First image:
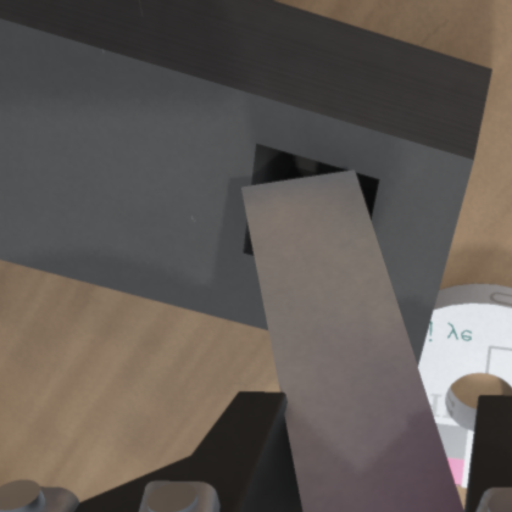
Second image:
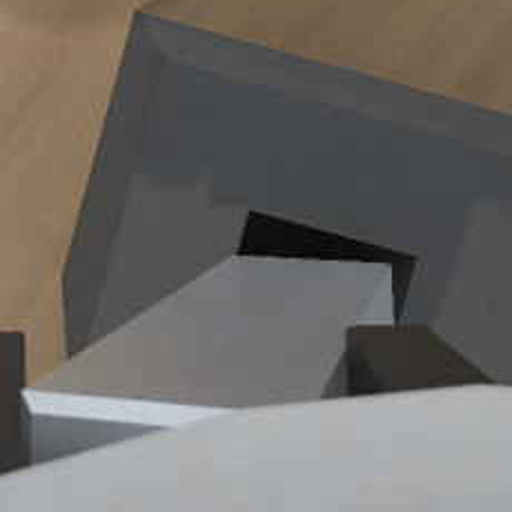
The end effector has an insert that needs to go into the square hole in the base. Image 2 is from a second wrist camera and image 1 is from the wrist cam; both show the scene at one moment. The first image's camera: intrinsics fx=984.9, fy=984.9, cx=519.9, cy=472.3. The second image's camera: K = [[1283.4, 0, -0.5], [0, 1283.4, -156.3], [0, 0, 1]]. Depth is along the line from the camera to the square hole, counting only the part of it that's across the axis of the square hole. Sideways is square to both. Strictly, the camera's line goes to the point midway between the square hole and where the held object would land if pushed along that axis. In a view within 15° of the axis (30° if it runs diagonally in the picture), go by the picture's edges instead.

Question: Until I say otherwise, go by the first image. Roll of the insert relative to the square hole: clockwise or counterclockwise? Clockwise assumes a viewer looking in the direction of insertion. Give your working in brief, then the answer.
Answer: Across its tip, its midline runs from [258, 229] to [353, 214]
Matched to the square hole, that would run from [257, 217] to [353, 226]
So it's rolled about 17° counterclockwise
Final answer: counterclockwise
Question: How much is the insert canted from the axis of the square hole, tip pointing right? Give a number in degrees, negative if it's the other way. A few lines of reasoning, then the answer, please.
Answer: Tip at [306, 221]
50 mm back along its center line: [368, 468]
If it were straight, that would be at [211, 421]
The difference has a component of 164.2 px right
At about 8.9 px/mm, that's 164.2 / 8.9 = 18.4 mm
Its rear end leans asin(18.4 / 50) = 22° that way, so its tip points left
Final answer: -22
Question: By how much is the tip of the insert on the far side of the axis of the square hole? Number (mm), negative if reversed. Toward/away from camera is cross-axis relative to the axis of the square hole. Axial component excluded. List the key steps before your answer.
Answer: The first image: tip at [306, 221], square hole at [309, 217]
The second image: tip at [313, 339], square hole at [310, 316]
Let g be the gap along the axis, d the offset away from the first image's camera, and s the offset to the right in the first image
s ≈ -0.1 mm
In the first image it looks 0.8 mm out along the axis: 0.48 g + 0.88 d = 0.8
In the second image it looks 2.1 mm out along the axis: 0.39 g - 0.45 d - 0.8 s = 2.1
Solving: g = 3.8 mm, d = -1.2 mm
Final answer: -1.2
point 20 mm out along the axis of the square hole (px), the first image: [279, 280]
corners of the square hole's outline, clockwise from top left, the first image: [256, 143], [379, 179], [357, 284], [242, 253]
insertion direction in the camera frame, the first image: [0.04, -0.64, 0.77]
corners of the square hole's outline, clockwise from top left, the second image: [249, 209], [417, 256], [371, 424], [203, 376]
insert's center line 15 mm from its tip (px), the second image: [294, 368]
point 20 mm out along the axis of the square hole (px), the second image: [358, 396]
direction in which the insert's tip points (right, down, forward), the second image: [0.35, 0.18, 0.92]
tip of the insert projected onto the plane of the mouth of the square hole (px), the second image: [305, 326]
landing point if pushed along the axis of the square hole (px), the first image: [311, 211]
